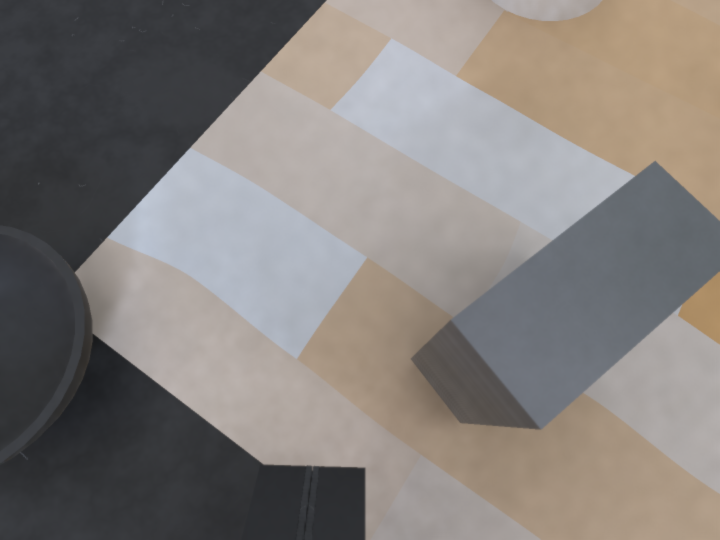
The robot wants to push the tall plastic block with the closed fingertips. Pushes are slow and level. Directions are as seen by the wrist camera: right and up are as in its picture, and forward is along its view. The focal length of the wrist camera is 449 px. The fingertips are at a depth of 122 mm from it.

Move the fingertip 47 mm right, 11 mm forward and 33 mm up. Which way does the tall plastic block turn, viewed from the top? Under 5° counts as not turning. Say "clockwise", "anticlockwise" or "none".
none
